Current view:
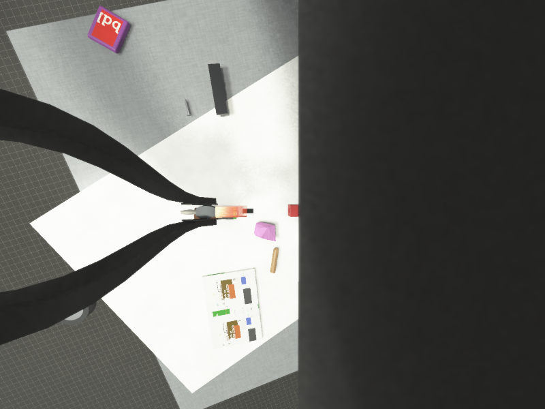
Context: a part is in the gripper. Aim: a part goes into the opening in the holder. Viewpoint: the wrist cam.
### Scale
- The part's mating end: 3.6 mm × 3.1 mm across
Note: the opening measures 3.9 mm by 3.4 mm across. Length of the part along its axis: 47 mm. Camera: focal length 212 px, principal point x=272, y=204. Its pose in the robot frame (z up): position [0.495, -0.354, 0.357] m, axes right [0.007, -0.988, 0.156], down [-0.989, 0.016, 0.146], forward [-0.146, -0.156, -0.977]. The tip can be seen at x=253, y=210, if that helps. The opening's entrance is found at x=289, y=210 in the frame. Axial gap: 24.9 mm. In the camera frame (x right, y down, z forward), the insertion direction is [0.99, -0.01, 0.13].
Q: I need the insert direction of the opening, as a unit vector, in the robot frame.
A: [0.00, -1.00, 0.02]

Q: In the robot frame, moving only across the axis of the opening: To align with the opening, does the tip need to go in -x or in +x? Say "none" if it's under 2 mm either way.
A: none

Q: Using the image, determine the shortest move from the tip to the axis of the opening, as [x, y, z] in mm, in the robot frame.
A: [0.0, 0.0, 0.1]

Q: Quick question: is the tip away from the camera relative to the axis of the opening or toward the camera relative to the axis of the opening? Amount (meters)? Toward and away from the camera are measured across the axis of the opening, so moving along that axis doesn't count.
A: Unclear from this view: somewhere between 0.0090 m toward and 0.0060 m away. I'd look again from closer, or from another side.

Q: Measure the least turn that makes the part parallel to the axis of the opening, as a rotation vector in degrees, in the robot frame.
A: [0, 0, 0]

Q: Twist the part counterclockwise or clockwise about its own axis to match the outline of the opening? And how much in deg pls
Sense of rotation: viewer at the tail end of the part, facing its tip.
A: Unclear from this view: somewhere between 33.0 deg clockwise and 55.0 deg counterclockwise. A closer look or another angle would help.

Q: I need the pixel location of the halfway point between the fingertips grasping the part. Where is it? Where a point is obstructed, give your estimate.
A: x=210, y=211

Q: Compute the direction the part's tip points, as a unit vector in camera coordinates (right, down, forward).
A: [0.99, -0.01, 0.13]

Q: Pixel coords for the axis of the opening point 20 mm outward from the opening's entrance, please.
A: x=260, y=210

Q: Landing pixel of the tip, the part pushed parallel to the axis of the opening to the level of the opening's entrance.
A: x=288, y=210

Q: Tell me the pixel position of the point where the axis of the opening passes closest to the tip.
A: x=253, y=210

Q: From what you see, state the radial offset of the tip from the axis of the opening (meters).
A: 0.0001 m
